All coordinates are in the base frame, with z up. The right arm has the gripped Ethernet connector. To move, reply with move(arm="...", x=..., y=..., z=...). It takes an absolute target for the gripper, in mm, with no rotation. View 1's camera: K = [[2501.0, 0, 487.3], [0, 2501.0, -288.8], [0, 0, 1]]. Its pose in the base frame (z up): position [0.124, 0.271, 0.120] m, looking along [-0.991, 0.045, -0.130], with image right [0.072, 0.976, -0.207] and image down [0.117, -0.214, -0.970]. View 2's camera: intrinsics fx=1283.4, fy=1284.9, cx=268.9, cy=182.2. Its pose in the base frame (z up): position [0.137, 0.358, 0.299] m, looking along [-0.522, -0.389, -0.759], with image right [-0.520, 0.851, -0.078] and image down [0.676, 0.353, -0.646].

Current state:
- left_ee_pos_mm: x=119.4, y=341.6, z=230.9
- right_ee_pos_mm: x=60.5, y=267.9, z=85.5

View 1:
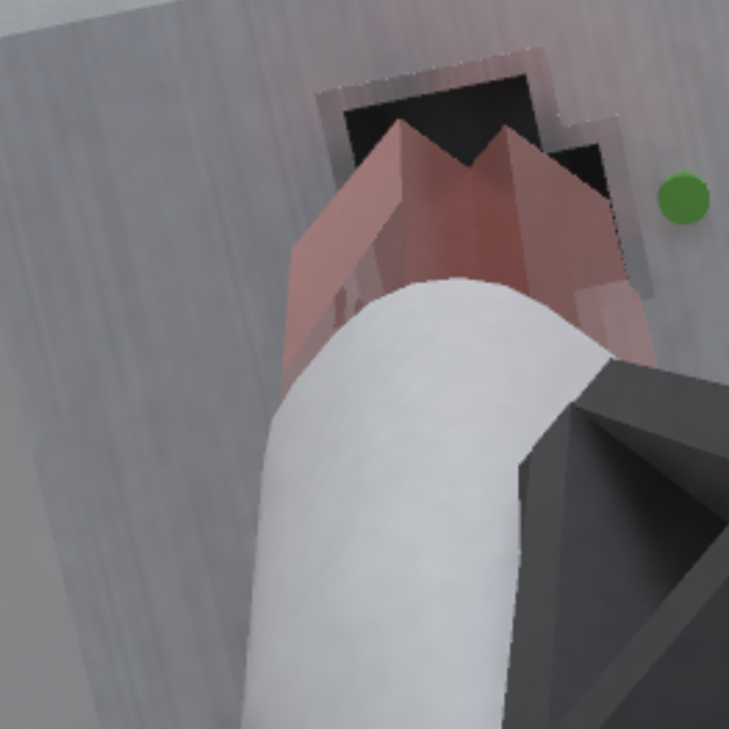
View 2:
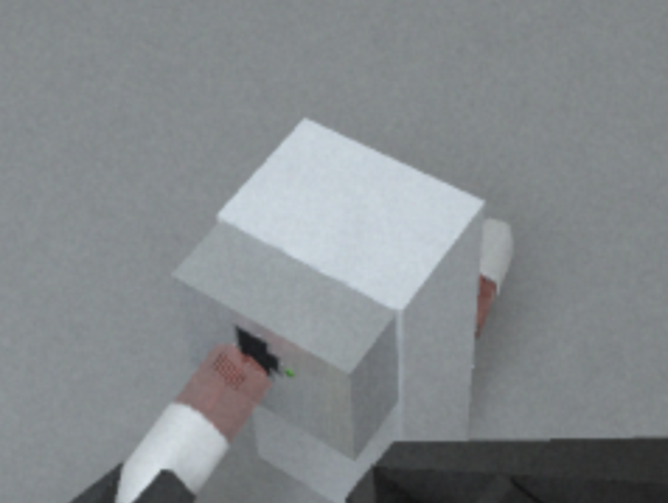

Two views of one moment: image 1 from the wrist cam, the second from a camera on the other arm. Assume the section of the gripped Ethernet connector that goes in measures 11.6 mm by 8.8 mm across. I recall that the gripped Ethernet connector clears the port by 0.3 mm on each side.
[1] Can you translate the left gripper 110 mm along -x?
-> move(arm="left", x=9.4, y=341.6, z=230.9)
